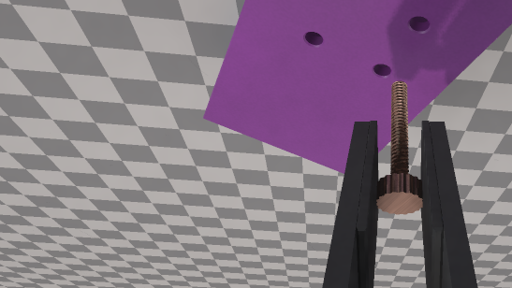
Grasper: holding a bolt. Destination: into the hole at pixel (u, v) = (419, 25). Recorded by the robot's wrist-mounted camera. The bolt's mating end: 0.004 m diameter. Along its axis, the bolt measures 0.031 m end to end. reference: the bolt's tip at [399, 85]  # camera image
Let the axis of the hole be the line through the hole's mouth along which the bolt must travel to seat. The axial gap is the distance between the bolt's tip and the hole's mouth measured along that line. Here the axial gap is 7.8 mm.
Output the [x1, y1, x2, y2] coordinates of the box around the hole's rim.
[409, 17, 429, 32]
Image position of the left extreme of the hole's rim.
[409, 23]
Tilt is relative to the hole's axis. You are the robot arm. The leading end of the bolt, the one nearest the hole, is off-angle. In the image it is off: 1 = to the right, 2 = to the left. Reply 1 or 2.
2
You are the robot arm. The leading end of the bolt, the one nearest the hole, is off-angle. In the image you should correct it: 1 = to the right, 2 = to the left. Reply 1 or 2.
1
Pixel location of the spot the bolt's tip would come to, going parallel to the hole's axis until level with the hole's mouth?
[403, 62]
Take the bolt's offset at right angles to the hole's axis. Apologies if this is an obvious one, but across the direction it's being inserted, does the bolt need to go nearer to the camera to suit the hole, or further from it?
nearer
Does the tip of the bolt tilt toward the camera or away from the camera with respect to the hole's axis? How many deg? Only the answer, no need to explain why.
away, 1.3°
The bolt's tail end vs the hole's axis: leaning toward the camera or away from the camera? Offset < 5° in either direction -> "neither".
neither
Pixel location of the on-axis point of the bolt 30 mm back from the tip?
[399, 199]
